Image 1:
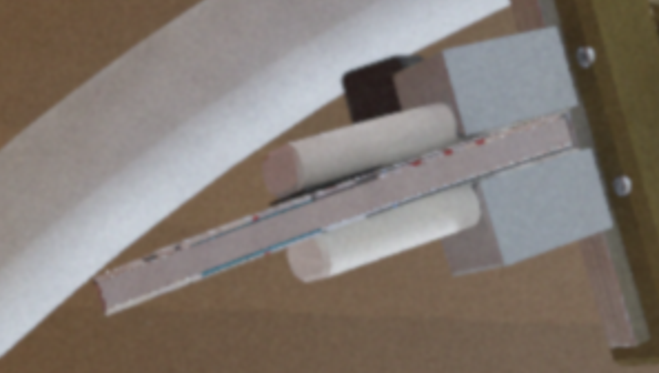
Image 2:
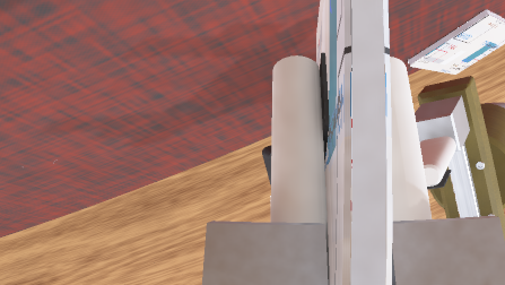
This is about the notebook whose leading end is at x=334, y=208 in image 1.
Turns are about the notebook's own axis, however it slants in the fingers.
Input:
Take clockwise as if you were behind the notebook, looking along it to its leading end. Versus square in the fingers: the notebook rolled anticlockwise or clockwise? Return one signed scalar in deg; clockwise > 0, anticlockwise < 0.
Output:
1
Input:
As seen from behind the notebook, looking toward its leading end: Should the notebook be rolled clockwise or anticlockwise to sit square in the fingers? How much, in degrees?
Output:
1° anticlockwise
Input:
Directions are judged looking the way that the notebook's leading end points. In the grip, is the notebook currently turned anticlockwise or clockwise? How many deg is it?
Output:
1° clockwise
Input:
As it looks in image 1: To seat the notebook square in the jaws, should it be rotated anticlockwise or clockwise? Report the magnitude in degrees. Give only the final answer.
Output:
1° clockwise
